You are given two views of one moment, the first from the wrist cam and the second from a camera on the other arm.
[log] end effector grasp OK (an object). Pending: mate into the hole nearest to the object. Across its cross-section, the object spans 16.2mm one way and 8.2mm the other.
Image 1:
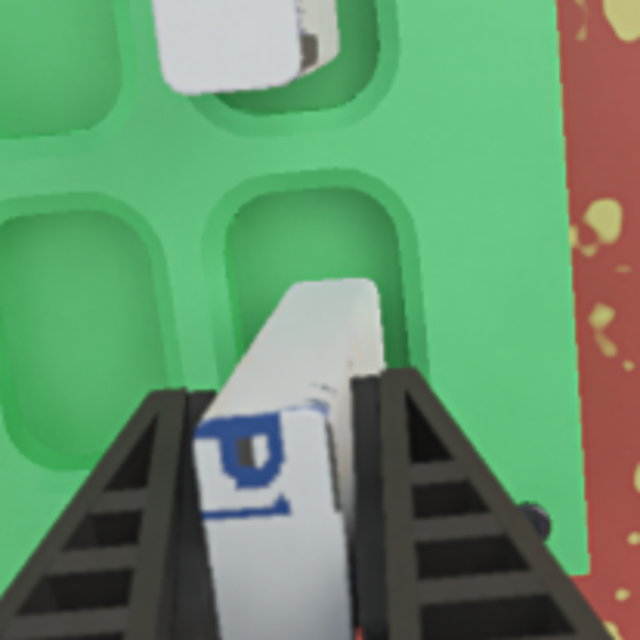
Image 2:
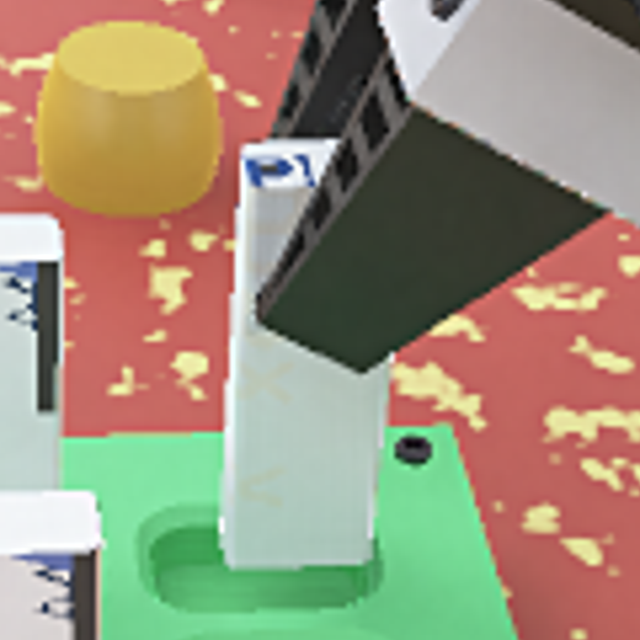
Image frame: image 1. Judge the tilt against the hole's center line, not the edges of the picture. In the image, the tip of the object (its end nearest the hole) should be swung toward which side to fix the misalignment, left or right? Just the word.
left
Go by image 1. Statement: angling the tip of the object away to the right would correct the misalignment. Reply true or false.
false
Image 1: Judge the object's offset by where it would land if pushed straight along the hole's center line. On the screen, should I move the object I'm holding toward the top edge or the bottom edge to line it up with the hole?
top
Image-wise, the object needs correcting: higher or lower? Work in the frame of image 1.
Higher
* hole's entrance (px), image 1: [318, 325]
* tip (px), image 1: [339, 369]
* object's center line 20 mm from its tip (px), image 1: [319, 425]
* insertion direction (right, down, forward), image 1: [-0.01, -0.32, 0.95]
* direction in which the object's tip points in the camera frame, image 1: [0.02, -0.32, 0.95]
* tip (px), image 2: [294, 543]
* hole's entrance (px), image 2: [259, 555]
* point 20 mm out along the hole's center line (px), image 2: [270, 406]
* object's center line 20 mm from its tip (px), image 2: [307, 398]
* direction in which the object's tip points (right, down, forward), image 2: [-0.05, 0.69, 0.72]
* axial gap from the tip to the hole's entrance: 0.3 mm
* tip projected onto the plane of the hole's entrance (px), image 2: [294, 545]
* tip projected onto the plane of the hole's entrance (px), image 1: [339, 368]
